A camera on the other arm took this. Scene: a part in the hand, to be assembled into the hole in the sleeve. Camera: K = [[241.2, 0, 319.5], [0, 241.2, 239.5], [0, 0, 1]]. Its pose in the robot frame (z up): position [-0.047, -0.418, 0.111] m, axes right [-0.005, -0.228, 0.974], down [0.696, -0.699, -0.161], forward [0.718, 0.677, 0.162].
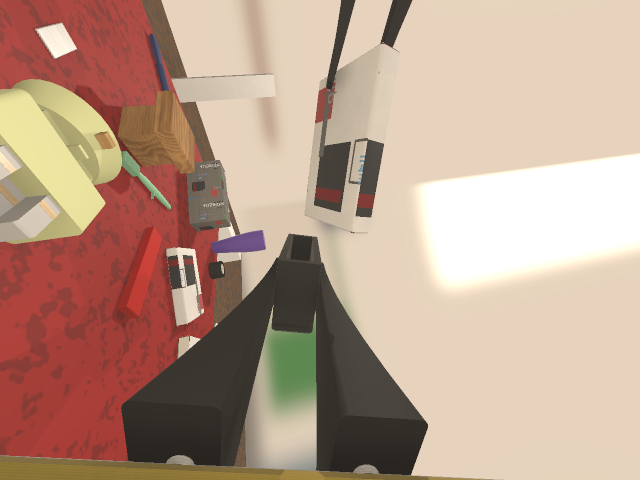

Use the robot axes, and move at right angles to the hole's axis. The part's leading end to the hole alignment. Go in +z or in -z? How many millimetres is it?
-z, 17.2 mm

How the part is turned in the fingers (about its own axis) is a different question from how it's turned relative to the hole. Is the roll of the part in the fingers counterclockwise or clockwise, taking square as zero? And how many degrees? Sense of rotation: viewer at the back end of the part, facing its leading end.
counterclockwise, 27 degrees

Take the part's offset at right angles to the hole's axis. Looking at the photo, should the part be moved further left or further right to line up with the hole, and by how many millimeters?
Further left, 17.7 mm

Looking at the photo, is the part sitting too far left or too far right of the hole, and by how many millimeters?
Too far right, 17.7 mm

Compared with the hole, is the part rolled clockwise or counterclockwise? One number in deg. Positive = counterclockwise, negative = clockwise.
27

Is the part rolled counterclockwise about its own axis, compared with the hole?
yes

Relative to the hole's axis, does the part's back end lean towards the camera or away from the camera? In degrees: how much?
0 degrees

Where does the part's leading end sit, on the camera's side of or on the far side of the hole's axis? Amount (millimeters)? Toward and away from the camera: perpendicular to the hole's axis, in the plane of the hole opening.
Hard to tell from this view: probably between 7.0 mm to the camera's side and 5.0 mm to the far side. A closer look or another angle would help.

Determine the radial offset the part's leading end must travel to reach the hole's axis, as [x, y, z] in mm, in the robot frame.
[-2.9, 3.7, -17.2]

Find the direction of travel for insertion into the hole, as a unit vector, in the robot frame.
[0.83, -0.50, -0.25]

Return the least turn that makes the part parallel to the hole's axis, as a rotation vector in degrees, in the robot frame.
[0, 0, 0]
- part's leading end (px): (331, 223)
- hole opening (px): (301, 245)
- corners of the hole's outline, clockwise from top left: (293, 235), (312, 237), (314, 261), (285, 258)
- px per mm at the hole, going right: 1.5
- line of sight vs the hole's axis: 76 degrees
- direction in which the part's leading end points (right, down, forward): [-0.13, 0.97, 0.21]
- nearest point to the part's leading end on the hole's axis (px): (304, 220)
